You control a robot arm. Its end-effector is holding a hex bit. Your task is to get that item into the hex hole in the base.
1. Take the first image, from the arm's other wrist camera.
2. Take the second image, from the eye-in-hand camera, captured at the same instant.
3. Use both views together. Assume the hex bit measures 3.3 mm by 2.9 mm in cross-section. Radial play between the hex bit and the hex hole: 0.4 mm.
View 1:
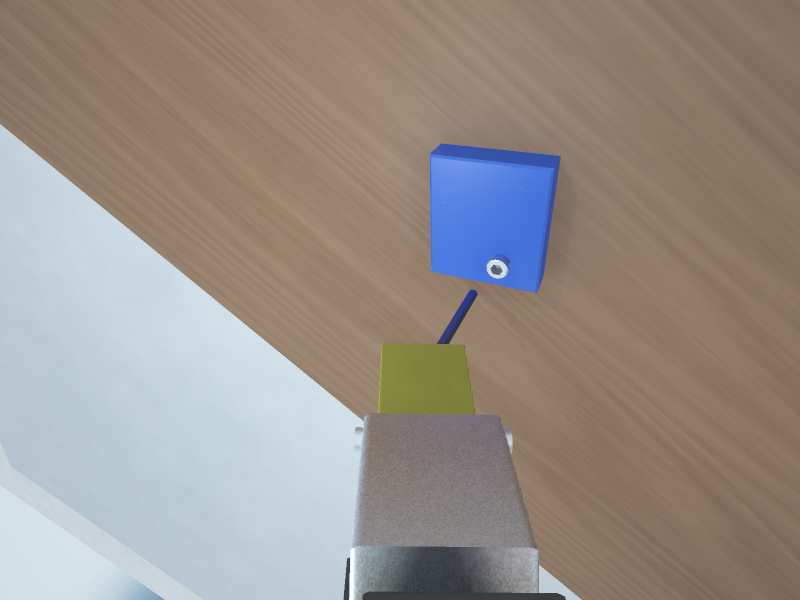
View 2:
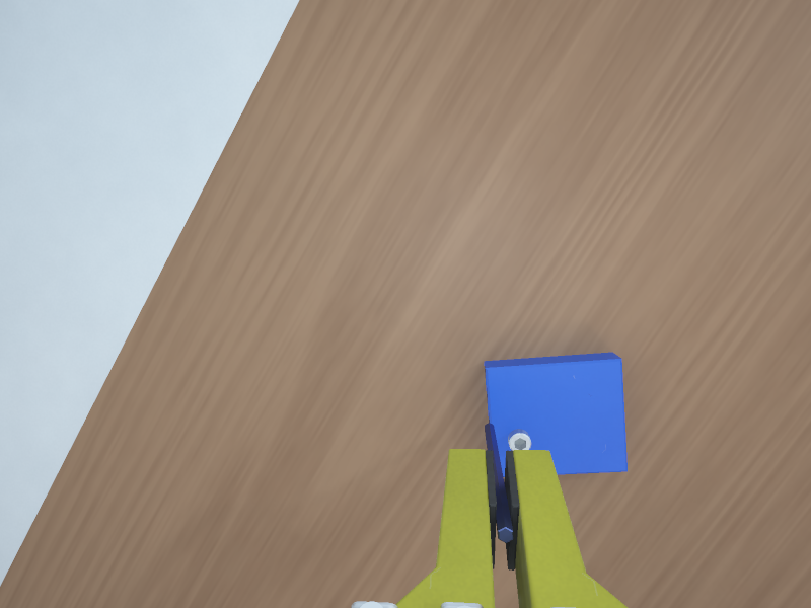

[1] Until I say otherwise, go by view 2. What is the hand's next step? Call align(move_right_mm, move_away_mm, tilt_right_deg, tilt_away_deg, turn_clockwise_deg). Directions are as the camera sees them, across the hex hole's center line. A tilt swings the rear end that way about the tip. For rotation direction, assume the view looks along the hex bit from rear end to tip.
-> align(8.4, 8.0, 0, 1, -3)
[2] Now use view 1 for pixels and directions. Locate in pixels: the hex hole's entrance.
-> (496, 270)
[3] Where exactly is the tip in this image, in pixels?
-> (473, 292)
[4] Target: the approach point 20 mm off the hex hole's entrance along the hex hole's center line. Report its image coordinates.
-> (477, 305)
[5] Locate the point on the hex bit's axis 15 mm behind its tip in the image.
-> (457, 319)
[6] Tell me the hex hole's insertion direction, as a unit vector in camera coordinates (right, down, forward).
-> [0.40, -0.56, 0.73]
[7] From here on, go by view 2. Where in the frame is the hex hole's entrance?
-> (520, 444)
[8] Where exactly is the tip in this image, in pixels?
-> (489, 427)
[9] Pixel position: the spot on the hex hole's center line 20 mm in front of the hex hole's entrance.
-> (528, 471)
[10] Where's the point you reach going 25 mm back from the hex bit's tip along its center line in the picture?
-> (493, 458)
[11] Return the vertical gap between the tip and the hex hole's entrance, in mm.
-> 1.9
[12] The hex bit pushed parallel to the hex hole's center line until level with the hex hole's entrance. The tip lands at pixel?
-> (488, 425)
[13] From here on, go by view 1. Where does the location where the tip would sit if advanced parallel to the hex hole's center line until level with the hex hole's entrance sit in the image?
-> (475, 289)
